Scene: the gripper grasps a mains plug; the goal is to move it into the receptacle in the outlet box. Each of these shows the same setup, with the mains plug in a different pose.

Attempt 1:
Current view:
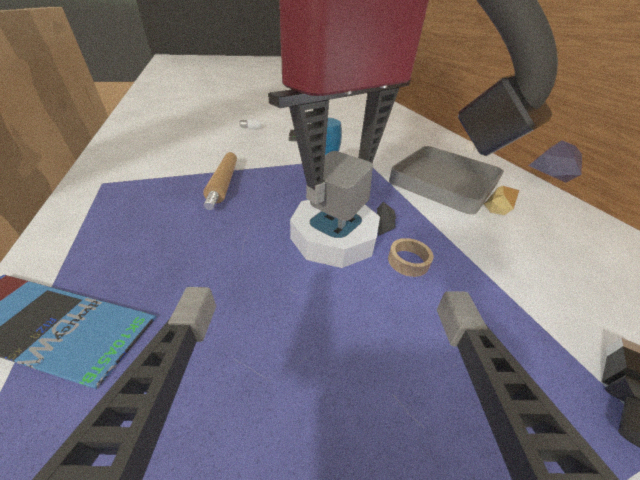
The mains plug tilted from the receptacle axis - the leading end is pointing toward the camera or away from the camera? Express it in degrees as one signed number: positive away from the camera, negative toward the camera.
8
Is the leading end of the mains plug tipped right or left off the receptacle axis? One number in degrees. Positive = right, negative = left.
5
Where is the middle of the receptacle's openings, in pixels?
(336, 220)
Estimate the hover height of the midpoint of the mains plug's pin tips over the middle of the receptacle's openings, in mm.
2.4 mm

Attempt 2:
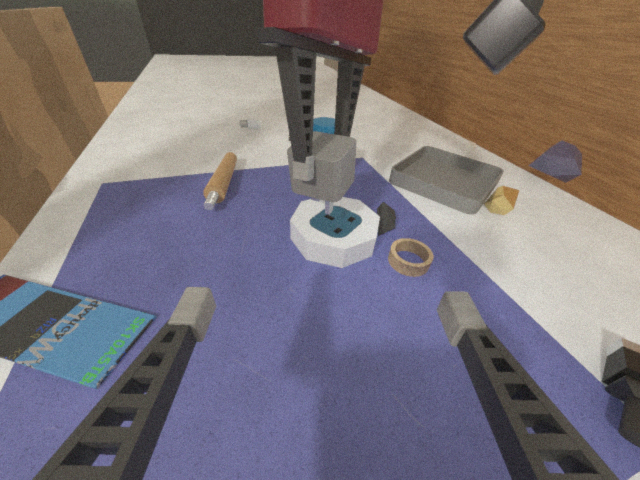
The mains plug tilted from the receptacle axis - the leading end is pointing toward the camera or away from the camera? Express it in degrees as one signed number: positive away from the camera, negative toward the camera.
4
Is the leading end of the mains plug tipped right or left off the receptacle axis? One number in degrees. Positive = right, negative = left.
5
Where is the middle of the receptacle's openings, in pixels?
(336, 220)
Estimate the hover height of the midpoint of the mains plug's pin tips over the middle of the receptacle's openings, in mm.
21.7 mm

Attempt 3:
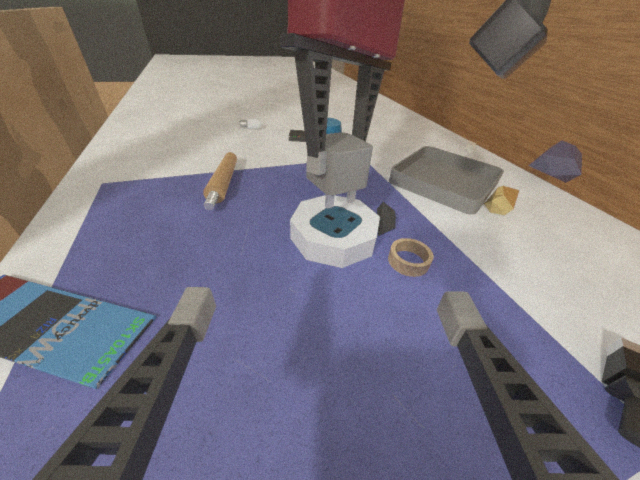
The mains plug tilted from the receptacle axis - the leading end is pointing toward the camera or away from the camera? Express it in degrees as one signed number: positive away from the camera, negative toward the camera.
-3
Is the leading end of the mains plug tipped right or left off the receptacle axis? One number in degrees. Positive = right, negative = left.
1
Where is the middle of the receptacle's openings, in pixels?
(336, 220)
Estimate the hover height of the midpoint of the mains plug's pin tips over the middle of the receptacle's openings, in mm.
18.4 mm

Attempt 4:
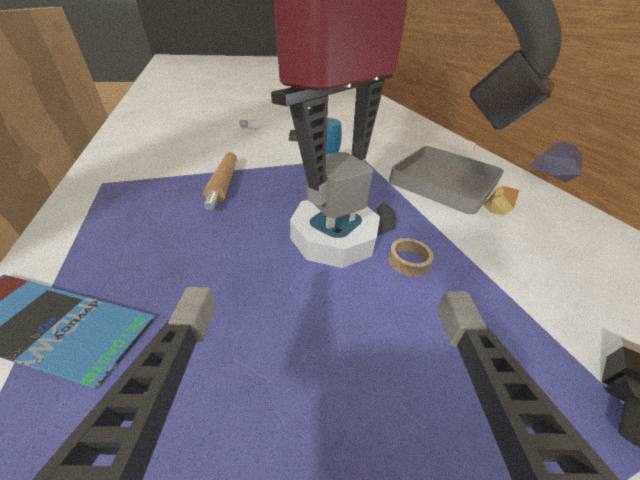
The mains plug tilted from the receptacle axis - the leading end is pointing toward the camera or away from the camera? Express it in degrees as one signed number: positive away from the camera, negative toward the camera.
-1
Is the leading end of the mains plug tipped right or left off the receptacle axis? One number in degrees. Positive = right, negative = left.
0
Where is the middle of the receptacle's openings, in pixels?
(336, 220)
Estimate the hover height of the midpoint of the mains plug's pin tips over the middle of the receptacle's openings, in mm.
5.0 mm

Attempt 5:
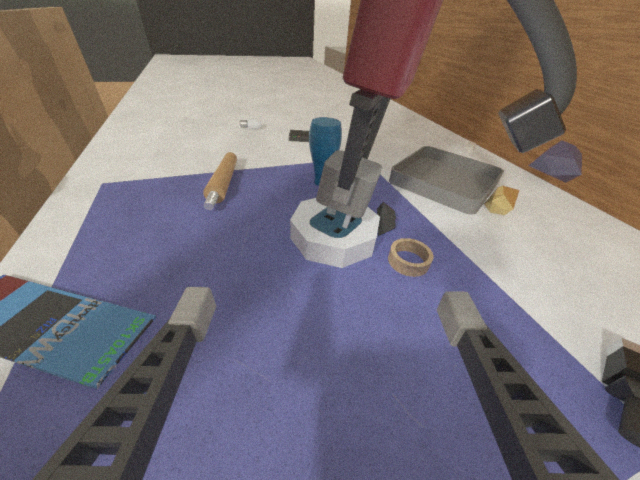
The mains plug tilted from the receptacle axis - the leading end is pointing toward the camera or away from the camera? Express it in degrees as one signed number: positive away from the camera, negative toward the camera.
-2
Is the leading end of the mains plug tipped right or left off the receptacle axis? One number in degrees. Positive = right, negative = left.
-9
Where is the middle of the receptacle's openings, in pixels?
(336, 220)
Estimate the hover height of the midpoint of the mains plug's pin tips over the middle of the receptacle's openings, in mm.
4.4 mm
